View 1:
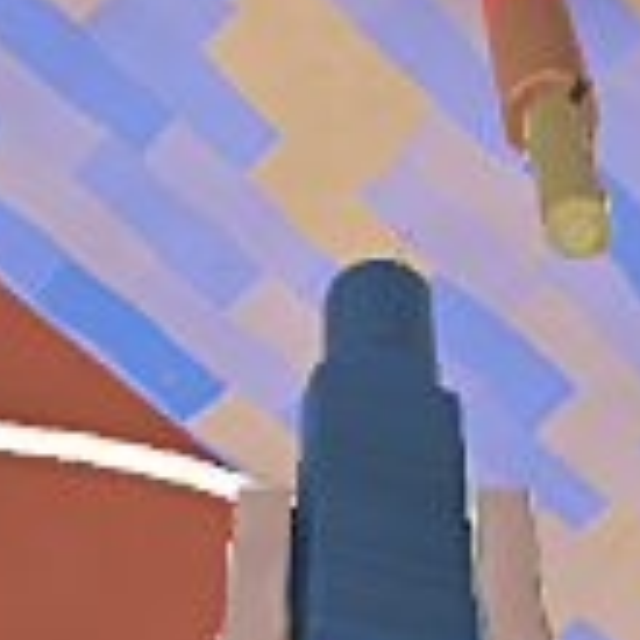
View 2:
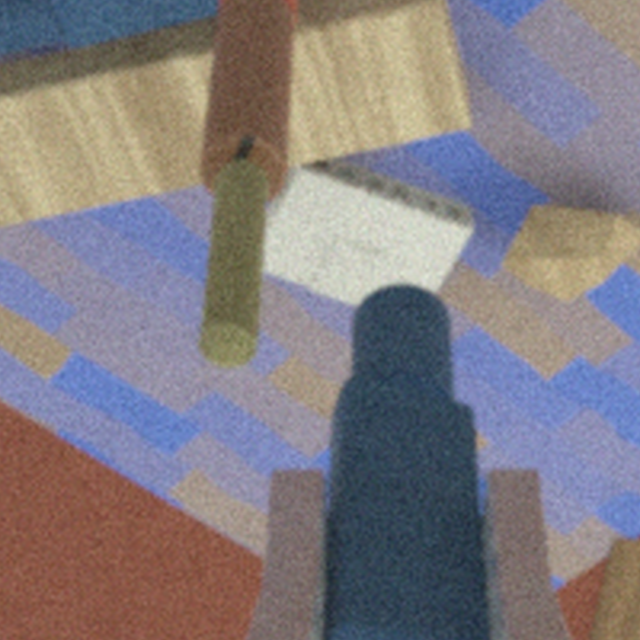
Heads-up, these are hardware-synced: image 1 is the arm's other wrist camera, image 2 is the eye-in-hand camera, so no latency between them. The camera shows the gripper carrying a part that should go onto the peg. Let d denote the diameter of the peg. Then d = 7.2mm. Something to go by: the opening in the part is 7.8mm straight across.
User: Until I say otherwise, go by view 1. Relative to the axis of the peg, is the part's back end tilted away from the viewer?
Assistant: Yes
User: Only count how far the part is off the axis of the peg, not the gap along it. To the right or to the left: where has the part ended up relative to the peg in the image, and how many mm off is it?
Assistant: To the left, 21.8 mm
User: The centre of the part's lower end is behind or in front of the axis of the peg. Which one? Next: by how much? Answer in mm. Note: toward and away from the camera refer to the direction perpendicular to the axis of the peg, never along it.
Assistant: Behind, 4.0 mm
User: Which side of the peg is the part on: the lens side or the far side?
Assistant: the far side
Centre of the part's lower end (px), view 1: (379, 304)
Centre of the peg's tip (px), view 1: (580, 235)
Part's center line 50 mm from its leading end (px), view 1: (384, 623)
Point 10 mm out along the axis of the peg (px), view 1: (590, 273)
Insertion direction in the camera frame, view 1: [0.01, -0.48, 0.88]
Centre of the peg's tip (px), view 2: (227, 355)
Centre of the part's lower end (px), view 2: (401, 323)
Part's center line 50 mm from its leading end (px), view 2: (406, 618)
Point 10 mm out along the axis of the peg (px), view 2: (222, 412)
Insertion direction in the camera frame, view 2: [-0.01, -0.70, 0.72]
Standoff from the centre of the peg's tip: 2.4 mm
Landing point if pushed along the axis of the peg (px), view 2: (401, 310)
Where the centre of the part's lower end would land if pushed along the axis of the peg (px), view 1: (379, 294)
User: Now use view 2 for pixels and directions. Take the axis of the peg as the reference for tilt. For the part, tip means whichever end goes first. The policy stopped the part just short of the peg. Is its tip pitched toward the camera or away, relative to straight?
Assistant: Its tip is pitched away from the camera.
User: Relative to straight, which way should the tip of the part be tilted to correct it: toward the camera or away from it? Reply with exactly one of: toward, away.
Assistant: toward
